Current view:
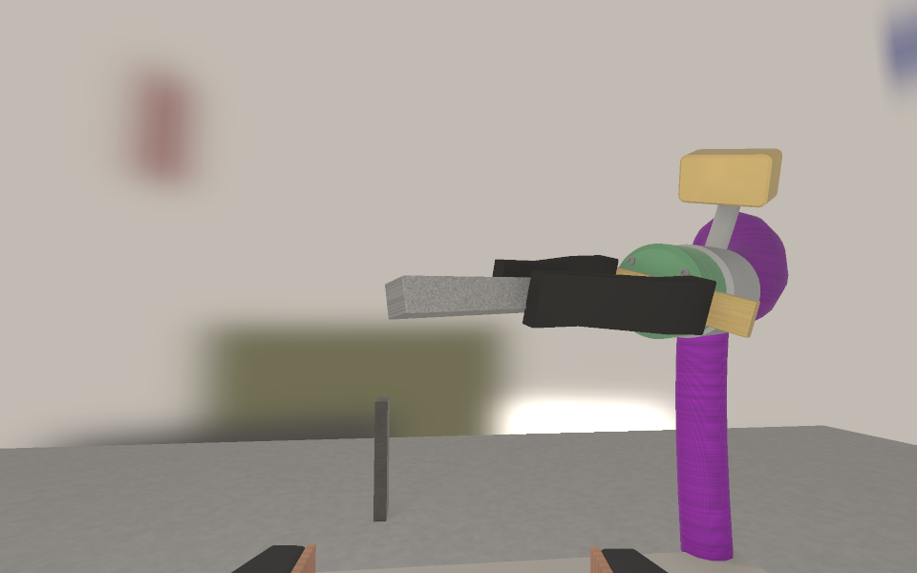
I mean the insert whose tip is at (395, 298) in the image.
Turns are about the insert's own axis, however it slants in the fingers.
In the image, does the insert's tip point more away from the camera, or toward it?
Toward
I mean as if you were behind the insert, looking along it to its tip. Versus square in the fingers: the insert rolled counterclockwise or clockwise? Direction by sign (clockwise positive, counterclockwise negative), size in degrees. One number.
26
